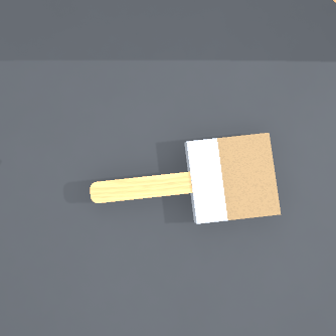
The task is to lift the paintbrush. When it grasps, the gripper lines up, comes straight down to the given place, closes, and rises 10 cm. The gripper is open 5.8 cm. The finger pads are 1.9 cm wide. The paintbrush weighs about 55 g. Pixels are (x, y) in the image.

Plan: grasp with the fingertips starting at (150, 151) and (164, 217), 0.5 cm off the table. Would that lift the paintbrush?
Yes
